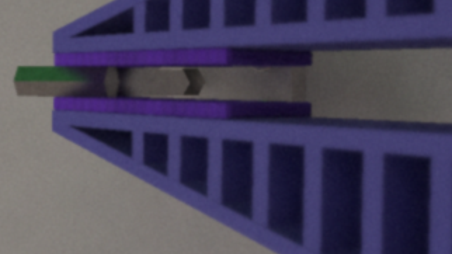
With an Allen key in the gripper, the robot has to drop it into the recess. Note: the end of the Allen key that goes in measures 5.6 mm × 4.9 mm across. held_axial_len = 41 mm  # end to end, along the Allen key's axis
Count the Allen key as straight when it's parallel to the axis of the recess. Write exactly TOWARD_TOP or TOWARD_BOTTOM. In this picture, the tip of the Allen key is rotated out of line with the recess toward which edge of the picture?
TOWARD_BOTTOM
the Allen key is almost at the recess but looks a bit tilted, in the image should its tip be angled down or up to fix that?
its tip should be angled up.
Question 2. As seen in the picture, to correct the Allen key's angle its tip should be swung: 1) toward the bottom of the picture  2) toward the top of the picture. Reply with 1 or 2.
2
